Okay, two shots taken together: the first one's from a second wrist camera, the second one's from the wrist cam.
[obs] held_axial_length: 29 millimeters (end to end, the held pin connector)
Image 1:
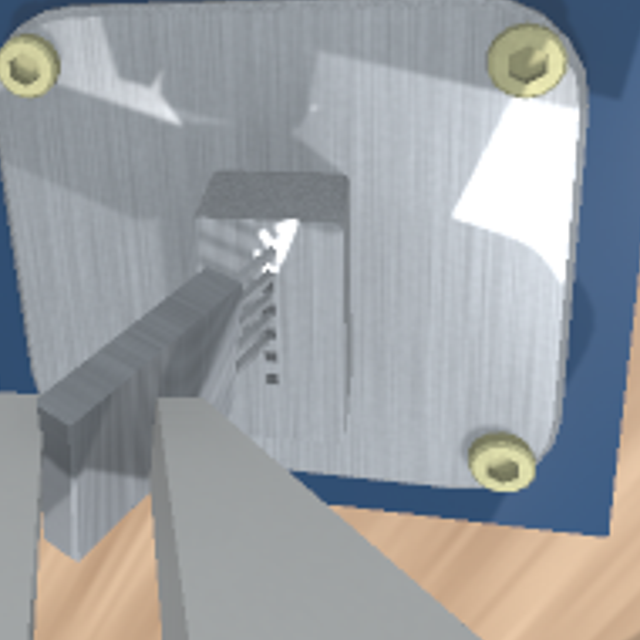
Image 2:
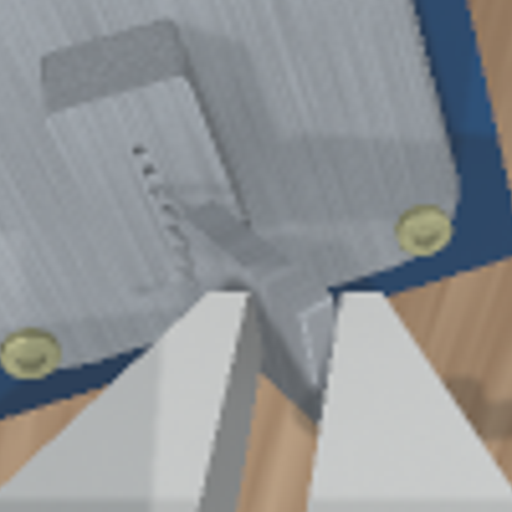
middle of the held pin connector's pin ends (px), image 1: (269, 296)
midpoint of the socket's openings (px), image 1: (269, 334)
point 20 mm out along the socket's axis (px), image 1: (235, 482)
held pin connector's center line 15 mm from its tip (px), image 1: (170, 384)
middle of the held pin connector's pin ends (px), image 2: (170, 230)
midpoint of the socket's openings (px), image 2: (157, 191)
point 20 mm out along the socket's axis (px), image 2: (180, 325)
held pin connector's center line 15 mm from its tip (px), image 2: (249, 297)
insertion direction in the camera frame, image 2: [-0.29, -0.66, 0.69]
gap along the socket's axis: 0.0007 m
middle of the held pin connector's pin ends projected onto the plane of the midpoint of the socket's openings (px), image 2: (170, 226)
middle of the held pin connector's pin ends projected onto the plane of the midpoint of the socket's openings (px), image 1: (270, 292)
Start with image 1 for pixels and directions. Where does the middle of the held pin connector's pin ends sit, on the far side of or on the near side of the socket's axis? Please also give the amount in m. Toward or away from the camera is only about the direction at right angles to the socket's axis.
0.0044 m to the near side
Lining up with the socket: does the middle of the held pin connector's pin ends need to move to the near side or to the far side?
far side
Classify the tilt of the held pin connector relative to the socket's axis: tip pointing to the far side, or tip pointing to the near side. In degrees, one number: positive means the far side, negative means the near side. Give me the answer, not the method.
-7
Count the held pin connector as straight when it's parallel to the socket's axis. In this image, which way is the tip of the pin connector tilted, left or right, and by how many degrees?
Right, 23 degrees
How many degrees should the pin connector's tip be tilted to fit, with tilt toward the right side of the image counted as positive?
-23°
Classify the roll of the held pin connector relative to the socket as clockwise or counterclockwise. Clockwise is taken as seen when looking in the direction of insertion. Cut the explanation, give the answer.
clockwise
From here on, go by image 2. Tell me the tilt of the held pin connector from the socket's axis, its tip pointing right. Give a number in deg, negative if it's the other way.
-24
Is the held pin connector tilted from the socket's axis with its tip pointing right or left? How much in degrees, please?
24° left
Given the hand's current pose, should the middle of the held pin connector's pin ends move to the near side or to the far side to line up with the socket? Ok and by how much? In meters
0.0044 m to the near side
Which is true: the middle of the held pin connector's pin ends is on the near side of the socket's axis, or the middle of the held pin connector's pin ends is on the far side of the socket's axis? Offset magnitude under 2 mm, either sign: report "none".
far side
